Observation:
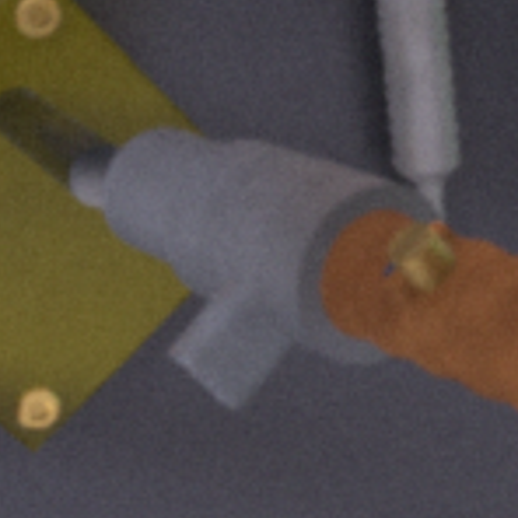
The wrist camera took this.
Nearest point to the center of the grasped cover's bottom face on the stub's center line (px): [140, 204]
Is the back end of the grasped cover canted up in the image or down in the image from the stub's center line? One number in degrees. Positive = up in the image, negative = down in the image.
-2
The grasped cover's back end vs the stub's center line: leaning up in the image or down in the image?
Down
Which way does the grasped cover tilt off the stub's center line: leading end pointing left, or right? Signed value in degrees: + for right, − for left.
-12
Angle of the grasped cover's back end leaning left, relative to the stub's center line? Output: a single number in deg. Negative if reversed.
-12
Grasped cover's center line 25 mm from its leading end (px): [280, 236]
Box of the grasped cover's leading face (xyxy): [100, 127, 215, 249]
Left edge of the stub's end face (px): [69, 180]
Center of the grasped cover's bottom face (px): [160, 188]
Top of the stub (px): [102, 176]
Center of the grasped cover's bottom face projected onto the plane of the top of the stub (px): [121, 162]
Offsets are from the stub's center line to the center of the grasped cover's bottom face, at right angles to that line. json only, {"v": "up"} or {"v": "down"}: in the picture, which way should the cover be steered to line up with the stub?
{"v": "down"}
